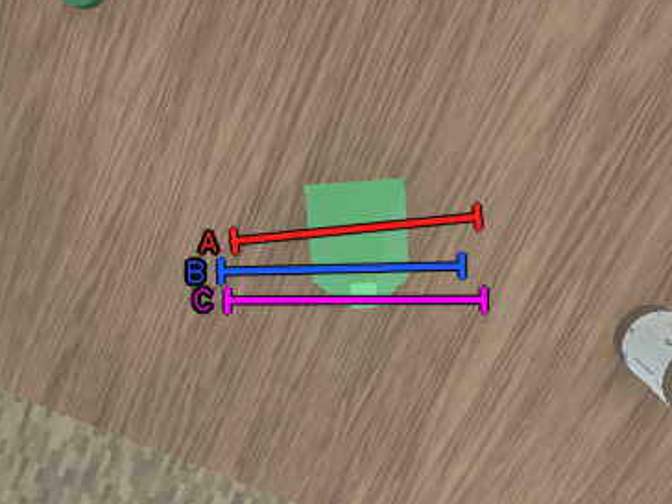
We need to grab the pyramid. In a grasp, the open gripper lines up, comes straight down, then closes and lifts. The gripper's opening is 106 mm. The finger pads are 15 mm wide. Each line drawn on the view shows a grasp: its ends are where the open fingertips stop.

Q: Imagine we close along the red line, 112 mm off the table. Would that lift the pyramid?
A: No
